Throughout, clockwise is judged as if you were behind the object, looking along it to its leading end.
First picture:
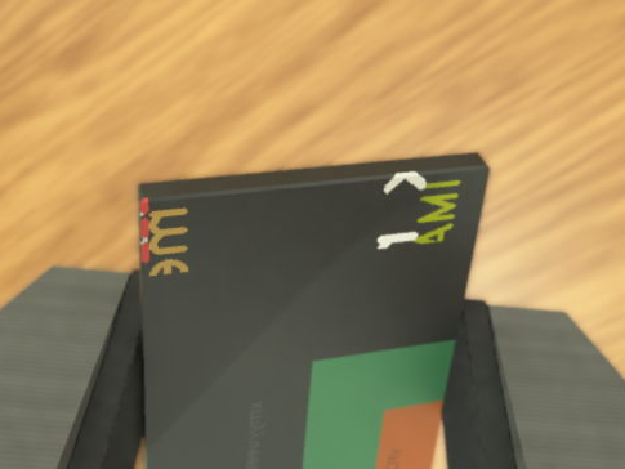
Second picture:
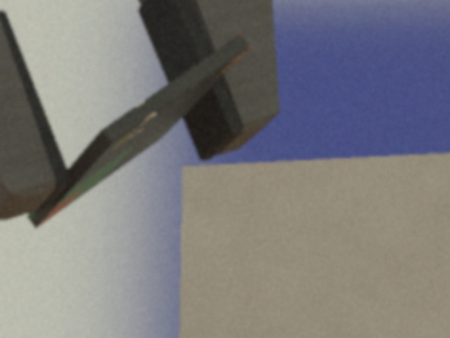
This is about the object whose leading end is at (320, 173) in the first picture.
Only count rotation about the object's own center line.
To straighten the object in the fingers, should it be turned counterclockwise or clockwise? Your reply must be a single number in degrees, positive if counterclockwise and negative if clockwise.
17.5
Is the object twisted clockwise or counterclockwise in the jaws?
Clockwise
